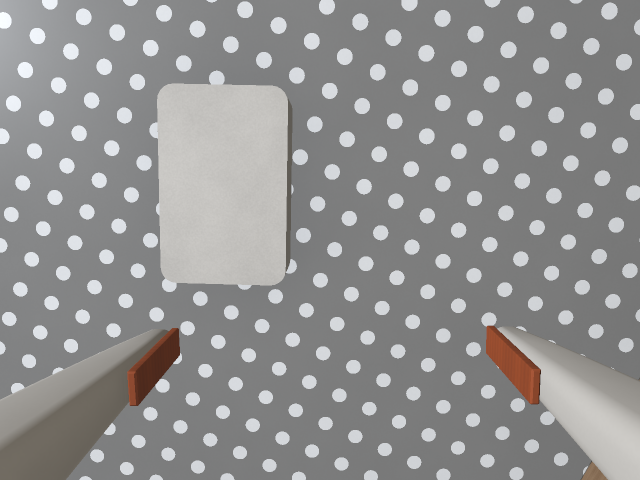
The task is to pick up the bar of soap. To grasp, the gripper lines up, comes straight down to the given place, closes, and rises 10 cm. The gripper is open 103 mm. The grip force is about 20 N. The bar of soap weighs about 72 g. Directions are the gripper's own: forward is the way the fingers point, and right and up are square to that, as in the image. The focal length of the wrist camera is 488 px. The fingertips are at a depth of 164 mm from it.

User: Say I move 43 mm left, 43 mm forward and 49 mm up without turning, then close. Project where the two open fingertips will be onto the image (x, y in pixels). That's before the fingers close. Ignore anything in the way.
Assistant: (101, 192) and (350, 189)

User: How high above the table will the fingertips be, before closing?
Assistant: 14 mm

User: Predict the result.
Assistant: It's held firmly, and lifts cleanly.
